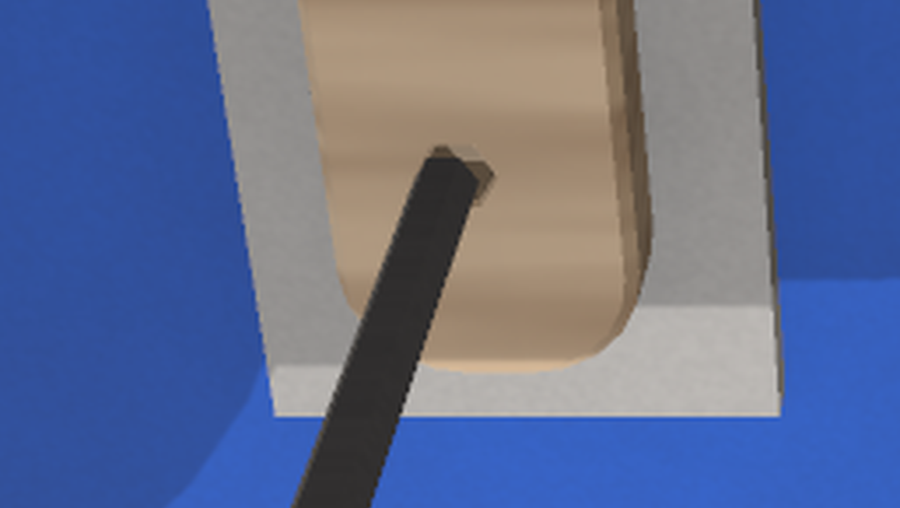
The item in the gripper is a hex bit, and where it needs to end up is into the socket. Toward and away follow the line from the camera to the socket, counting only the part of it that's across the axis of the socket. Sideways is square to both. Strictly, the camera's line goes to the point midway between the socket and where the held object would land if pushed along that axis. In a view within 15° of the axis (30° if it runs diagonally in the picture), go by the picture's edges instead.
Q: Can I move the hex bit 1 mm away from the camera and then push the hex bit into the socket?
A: Not yet. Swing the hex bit's rear end 2 deg left, pivoting on its tip. Then make that move, and guide it straight in.
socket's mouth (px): [456, 175]
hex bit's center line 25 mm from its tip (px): [345, 465]
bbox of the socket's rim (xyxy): [421, 148, 491, 203]
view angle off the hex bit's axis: 35 deg
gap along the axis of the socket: 2 mm
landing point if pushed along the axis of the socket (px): [454, 162]
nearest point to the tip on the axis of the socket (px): [449, 193]
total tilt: 2 deg
